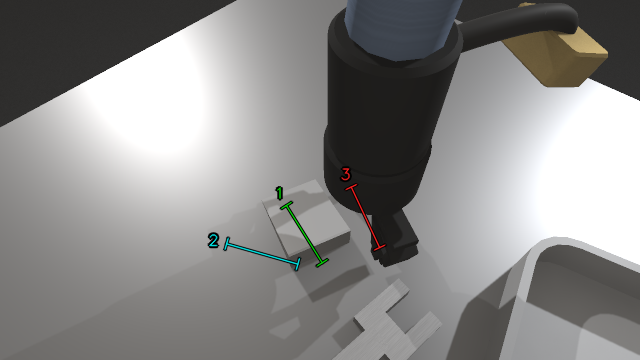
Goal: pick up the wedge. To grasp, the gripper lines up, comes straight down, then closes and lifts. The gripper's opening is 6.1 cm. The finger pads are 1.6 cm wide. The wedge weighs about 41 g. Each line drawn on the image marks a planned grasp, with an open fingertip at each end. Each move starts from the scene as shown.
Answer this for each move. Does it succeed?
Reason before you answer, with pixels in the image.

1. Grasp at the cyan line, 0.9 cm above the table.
Open fingertips: (226, 243) and (297, 264)
Way in: a finger hits the wedge at (302, 248).
Answer: No

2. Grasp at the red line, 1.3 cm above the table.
Open fingertips: (351, 187) and (379, 247)
Way in: clear.
Between the pads: nothing. They close 1.0 cm to the side of it.
Answer: No
